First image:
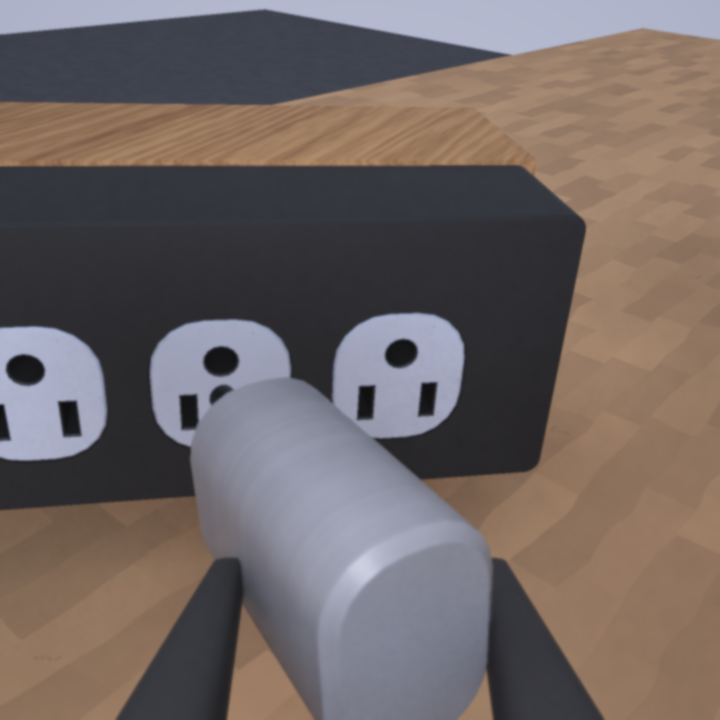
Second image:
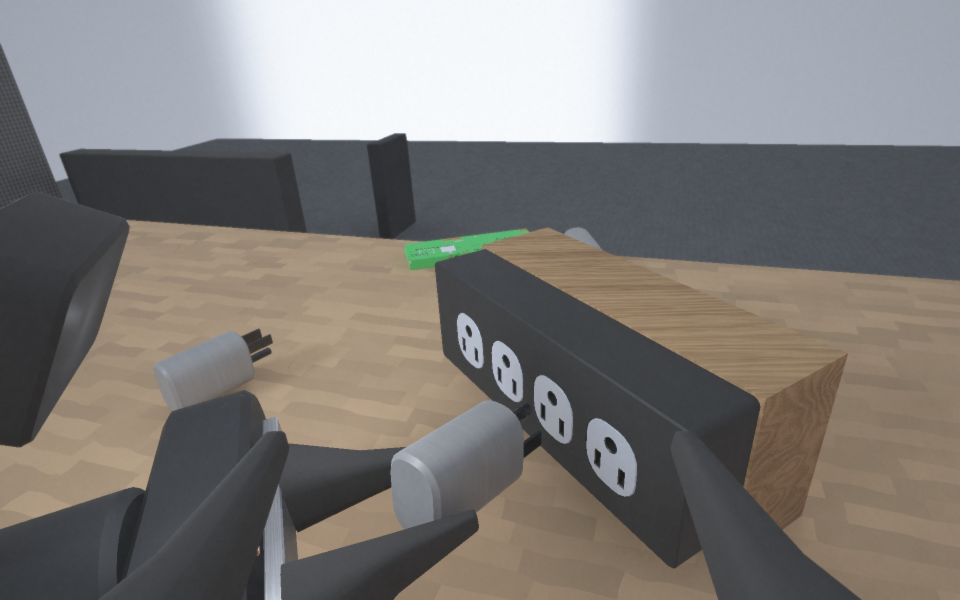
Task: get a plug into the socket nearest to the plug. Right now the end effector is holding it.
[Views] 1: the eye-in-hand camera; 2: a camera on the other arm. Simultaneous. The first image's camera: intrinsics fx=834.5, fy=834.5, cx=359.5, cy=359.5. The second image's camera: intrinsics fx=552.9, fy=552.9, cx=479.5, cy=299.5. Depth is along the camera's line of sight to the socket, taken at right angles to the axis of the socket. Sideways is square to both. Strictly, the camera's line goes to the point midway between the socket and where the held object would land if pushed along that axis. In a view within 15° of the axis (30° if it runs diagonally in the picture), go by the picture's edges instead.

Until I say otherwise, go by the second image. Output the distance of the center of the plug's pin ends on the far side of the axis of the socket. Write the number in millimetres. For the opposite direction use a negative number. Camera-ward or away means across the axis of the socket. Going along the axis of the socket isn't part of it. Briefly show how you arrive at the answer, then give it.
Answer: The second image: tip at (528, 420), socket at (552, 409)
The first image: tip at (224, 425), socket at (222, 388)
Let g be the gap along the axis, d the offset away from the second image's camera, and s the offset downward in the second image
s ≈ 0.0 mm
In the second image it looks 10.8 mm out along the axis: 0.87 g + 0.48 d = 10.8
In the first image it looks 0.0 mm across the axis (right is positive): -0.74 d + 0.67 s = 0.0
Solving: g = 12.4 mm, d = 0.0 mm
=> 0.0
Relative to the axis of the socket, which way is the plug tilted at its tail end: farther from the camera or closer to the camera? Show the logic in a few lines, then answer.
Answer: If it were straight, the plug would be seen about 64° from end-on
It's seen about 46° from end-on
Its tail end leans 64 - 46 = 18° closer to the camera, so its tip points farther from the camera
=> Closer
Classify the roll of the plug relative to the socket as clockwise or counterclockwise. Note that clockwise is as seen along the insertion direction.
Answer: Counterclockwise
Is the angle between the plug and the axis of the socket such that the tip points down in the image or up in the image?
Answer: Up
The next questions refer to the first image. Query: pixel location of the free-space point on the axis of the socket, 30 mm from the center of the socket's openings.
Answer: (229, 487)
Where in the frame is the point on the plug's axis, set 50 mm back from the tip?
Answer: (360, 585)
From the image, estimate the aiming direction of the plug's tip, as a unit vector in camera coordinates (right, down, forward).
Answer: [-0.48, -0.35, 0.80]
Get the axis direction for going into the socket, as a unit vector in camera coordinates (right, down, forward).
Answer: [-0.18, -0.50, 0.85]
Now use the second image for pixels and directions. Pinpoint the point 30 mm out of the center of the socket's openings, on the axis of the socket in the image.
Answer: (491, 437)
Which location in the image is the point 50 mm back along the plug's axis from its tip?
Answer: (442, 480)
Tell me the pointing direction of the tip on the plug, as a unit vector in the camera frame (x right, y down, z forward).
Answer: [0.65, -0.26, 0.71]
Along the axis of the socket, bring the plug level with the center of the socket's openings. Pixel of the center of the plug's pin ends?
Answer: (552, 409)
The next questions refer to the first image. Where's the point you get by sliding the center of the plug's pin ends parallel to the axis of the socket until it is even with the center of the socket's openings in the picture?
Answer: (222, 388)
